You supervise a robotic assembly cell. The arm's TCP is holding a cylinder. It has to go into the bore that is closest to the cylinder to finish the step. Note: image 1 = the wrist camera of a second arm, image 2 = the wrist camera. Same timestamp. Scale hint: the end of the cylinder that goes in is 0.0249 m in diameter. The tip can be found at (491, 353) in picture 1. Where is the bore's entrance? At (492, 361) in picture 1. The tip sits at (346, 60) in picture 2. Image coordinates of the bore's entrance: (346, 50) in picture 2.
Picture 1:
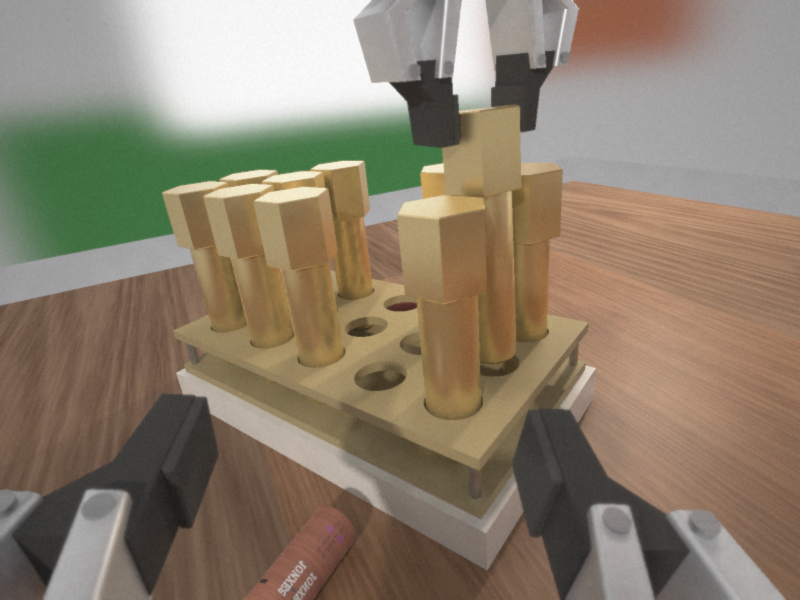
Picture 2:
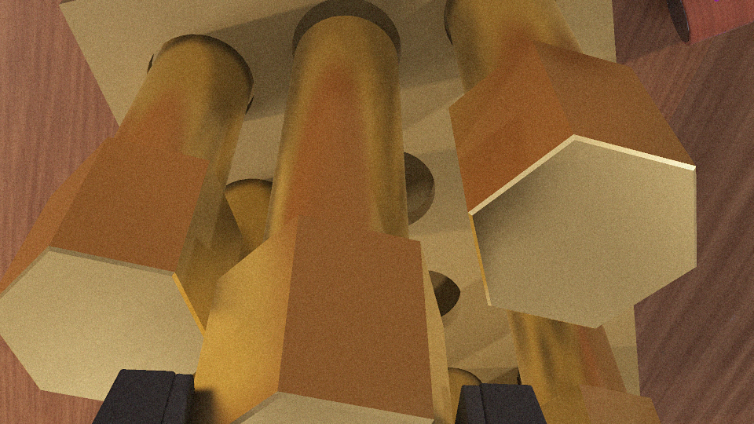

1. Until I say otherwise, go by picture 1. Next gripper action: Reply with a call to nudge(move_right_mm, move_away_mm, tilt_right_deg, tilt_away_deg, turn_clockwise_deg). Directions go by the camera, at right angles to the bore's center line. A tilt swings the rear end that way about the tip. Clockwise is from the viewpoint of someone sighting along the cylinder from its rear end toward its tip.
nudge(0.5, -0.4, 2, -2, 0)
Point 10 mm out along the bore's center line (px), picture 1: (492, 344)
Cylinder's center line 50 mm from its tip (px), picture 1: (486, 259)
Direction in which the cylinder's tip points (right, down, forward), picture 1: [0.12, 0.92, 0.37]
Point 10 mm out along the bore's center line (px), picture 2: (345, 67)
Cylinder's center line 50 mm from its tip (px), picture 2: (339, 181)
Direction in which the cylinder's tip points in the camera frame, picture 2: [-0.01, -0.61, 0.79]
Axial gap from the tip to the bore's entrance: 4.7 mm
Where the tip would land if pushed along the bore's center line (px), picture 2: (346, 52)
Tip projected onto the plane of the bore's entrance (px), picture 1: (491, 361)

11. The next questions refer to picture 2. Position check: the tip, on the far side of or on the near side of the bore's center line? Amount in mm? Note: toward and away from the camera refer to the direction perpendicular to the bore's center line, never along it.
Far side, 0.6 mm
